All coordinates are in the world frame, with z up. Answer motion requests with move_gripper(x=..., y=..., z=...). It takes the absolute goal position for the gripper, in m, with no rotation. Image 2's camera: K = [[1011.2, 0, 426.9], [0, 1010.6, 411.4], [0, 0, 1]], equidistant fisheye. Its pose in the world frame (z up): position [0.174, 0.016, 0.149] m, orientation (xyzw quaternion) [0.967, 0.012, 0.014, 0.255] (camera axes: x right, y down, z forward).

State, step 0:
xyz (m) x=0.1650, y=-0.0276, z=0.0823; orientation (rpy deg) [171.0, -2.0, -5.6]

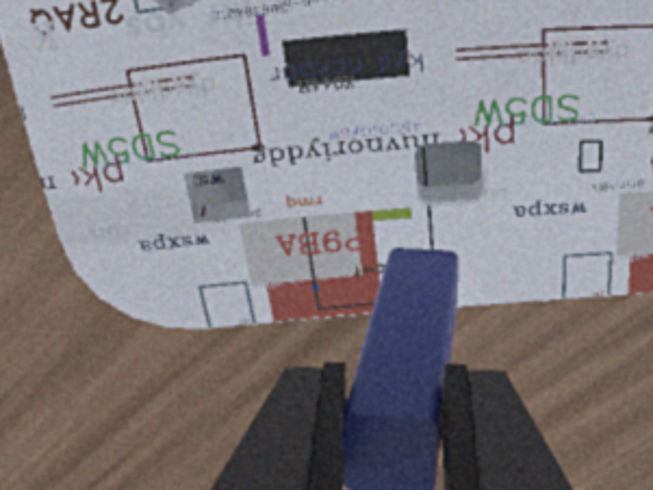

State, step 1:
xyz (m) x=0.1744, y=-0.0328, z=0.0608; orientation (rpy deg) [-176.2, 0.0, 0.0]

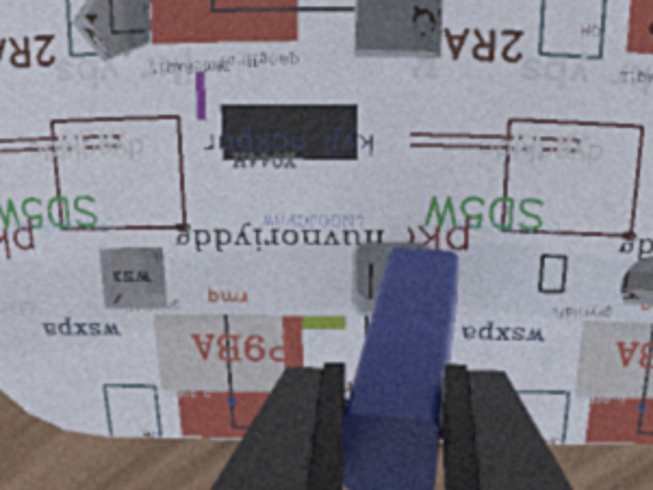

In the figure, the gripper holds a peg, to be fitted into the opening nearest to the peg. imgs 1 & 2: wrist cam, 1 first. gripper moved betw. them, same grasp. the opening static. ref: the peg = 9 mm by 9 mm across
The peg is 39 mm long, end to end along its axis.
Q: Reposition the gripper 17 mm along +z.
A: move_gripper(x=0.1744, y=-0.0328, z=0.0778)
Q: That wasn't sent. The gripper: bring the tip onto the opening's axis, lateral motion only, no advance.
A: move_gripper(x=0.1706, y=-0.0346, z=0.0608)
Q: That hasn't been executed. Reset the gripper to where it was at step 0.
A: move_gripper(x=0.1650, y=-0.0276, z=0.0823)
